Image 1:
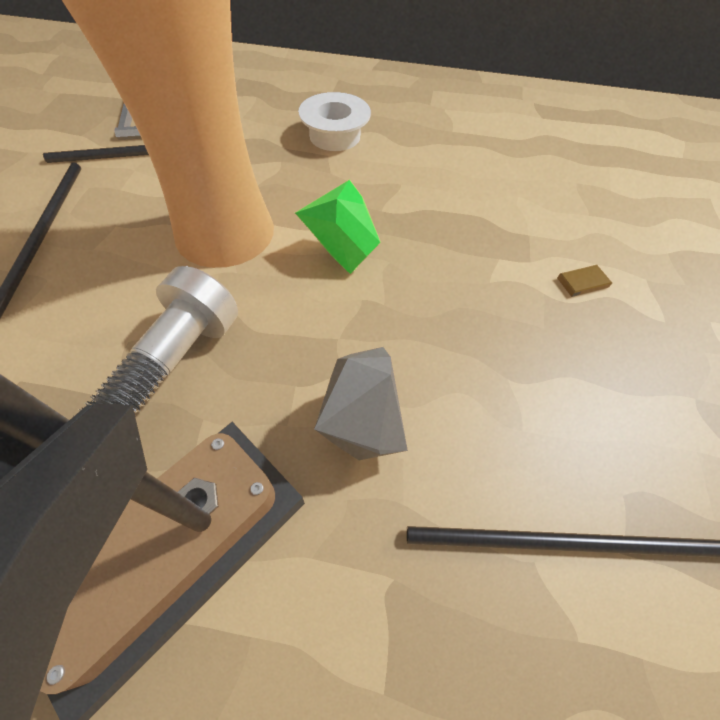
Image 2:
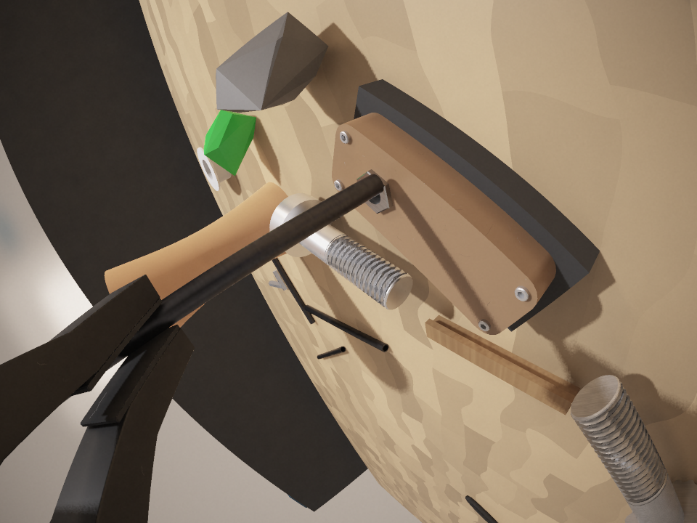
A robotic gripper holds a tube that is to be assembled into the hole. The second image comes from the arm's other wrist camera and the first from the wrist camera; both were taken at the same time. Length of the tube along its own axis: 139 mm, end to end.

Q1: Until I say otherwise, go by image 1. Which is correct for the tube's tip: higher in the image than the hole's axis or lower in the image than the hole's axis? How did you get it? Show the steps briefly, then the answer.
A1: Leading end at (201, 521), hole at (195, 499)
Gap along the axis ≈ 2.4 mm
Pushed straight in, it lands at (203, 522)
Its miss has a component of 23.5 px toward the bottom of the picture
Scale that way ≈ 3.03 px/mm
Offset = 23.5 / 3.03 = 7.8 mm
Answer: lower
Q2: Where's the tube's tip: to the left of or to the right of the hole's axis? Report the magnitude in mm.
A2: 4.3 mm right
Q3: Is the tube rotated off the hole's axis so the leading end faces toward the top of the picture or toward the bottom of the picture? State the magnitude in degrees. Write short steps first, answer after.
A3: Leading end at (201, 521)
50 mm back along its center line: (138, 485)
If it were straight, that would be at (138, 485)
The difference has a component of 0.0 px toward the top of the picture
At about 4.46 px/mm, that's 0.0 / 4.46 = 0.0 mm
Its back end leans asin(0.0 / 50) = 0° that way
Answer: 0 degrees
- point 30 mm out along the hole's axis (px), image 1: (163, 477)
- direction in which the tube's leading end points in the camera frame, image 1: [-0.02, 0.52, 0.85]
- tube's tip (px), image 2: (376, 183)
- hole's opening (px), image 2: (371, 193)
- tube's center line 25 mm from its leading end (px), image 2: (312, 220)
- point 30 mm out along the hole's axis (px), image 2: (300, 236)
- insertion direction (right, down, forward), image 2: [0.75, -0.52, 0.41]
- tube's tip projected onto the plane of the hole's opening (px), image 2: (381, 180)
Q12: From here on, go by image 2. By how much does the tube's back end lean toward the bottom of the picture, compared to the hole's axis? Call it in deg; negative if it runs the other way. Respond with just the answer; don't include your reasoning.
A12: 0
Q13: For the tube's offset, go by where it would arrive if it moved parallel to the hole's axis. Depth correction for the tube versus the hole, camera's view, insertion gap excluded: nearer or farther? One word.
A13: farther
